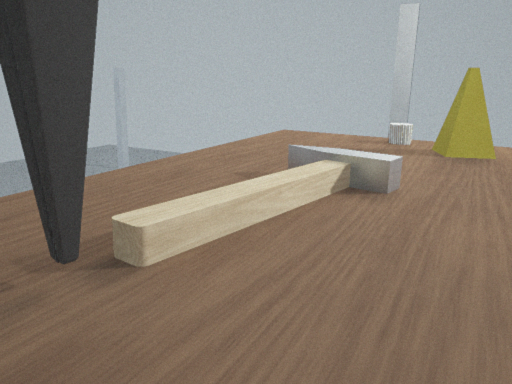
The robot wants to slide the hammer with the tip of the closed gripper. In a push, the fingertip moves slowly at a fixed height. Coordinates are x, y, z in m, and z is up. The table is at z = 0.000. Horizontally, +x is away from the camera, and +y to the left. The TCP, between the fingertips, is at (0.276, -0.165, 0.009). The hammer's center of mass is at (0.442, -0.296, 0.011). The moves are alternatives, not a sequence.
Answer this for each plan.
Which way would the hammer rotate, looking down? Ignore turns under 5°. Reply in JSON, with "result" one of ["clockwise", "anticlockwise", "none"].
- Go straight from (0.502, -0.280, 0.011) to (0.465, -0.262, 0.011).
{"result": "anticlockwise"}
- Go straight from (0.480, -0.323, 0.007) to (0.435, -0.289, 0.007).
{"result": "none"}
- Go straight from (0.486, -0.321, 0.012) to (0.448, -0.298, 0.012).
{"result": "none"}
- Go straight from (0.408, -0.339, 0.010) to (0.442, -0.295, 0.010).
{"result": "none"}
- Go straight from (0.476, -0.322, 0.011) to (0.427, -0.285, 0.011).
{"result": "none"}
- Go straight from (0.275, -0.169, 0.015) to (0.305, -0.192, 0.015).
{"result": "none"}
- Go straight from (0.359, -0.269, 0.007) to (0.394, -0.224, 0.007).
{"result": "clockwise"}
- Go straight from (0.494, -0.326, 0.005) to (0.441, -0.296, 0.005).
{"result": "none"}
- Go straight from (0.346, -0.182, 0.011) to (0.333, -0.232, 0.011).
{"result": "anticlockwise"}
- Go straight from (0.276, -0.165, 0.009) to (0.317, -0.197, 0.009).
{"result": "none"}
